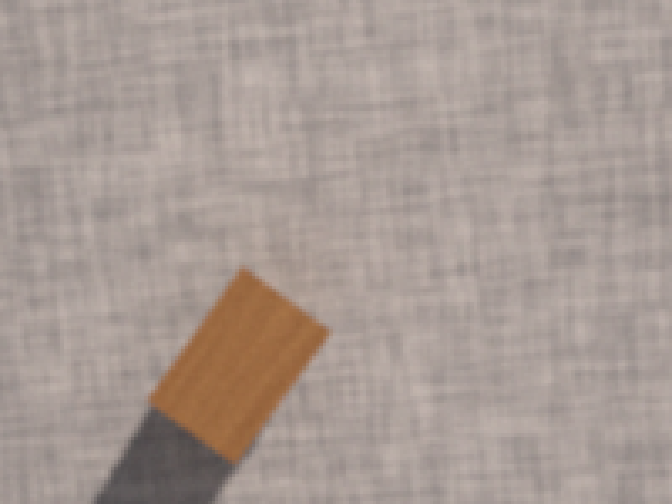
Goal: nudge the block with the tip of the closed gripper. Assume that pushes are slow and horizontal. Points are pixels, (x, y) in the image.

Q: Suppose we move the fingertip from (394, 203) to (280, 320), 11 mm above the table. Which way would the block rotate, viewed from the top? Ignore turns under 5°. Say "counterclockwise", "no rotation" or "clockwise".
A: no rotation
